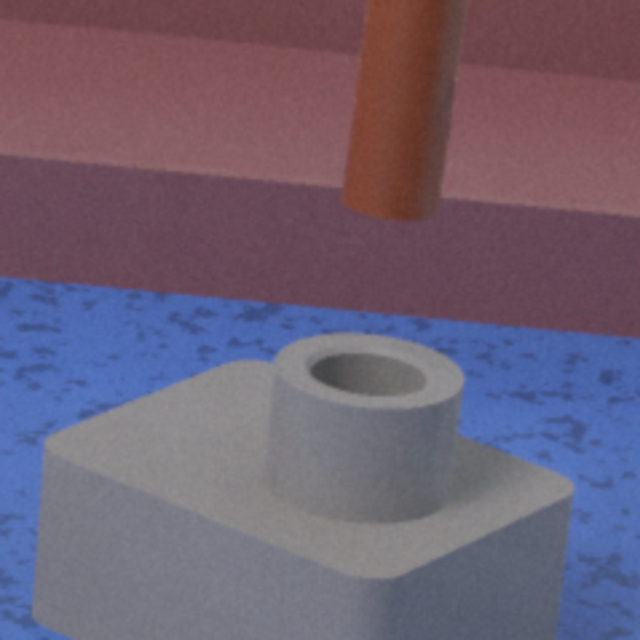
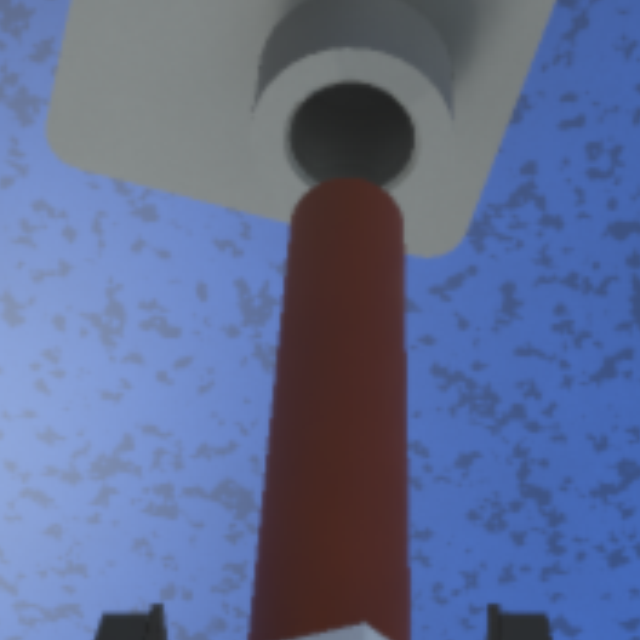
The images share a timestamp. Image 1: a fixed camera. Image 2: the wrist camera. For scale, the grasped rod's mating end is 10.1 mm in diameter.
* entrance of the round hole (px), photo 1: (369, 370)
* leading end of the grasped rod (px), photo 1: (390, 205)
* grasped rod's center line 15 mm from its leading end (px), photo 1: (409, 63)
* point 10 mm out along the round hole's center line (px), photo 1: (378, 280)
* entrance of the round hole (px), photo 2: (352, 141)
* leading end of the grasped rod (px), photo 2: (347, 229)
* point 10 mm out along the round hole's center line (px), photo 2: (349, 194)
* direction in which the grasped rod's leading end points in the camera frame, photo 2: [-0.01, -0.54, 0.84]
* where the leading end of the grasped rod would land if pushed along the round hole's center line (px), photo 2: (351, 130)
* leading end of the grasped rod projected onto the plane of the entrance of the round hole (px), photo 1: (373, 366)
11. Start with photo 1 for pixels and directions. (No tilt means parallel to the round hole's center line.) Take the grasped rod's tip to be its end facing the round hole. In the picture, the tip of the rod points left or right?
left
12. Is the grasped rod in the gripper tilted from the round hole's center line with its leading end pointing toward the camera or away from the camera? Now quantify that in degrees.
toward, 4.0 deg
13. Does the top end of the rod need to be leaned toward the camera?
Yes
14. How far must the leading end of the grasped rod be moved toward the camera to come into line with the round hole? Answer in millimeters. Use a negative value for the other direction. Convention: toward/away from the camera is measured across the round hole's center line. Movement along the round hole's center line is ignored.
1
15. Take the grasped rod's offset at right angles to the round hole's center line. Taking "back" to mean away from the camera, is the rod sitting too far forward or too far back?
too far back
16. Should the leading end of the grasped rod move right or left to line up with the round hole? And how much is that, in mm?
0 mm
